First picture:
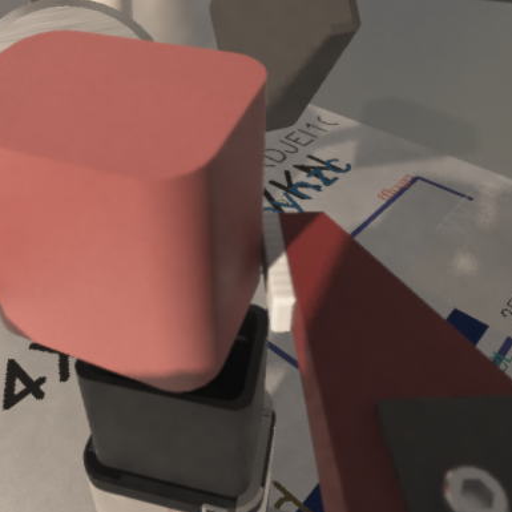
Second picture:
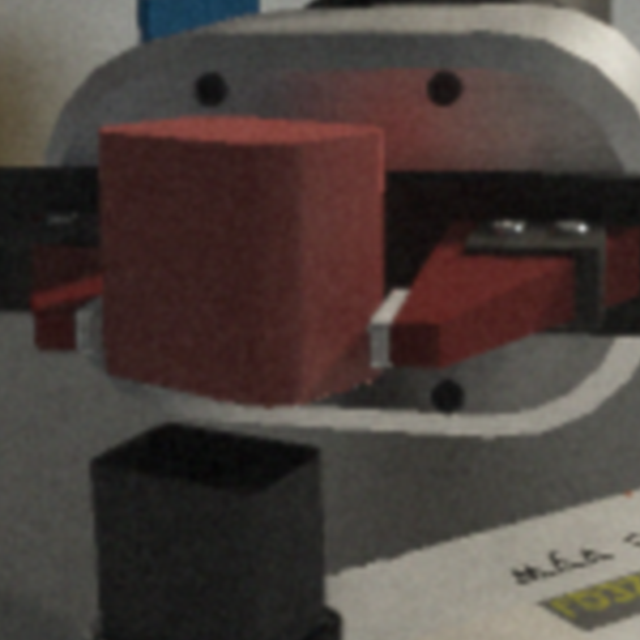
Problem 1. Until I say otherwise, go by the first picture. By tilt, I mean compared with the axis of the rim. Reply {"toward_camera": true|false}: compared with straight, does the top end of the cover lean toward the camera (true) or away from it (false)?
{"toward_camera": true}
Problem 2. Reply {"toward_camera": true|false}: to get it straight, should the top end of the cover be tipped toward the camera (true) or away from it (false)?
{"toward_camera": false}
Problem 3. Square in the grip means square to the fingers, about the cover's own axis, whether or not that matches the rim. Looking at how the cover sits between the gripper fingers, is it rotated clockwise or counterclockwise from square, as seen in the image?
Clockwise
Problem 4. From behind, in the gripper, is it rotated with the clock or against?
with
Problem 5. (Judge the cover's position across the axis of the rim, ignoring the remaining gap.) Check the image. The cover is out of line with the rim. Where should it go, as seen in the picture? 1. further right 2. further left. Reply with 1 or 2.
1
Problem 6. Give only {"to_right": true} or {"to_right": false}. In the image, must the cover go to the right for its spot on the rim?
{"to_right": true}
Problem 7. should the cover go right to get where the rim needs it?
yes
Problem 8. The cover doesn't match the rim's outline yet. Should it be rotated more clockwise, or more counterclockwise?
It should be rotated more counterclockwise.
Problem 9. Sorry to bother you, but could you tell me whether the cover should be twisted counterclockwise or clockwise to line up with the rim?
Counterclockwise
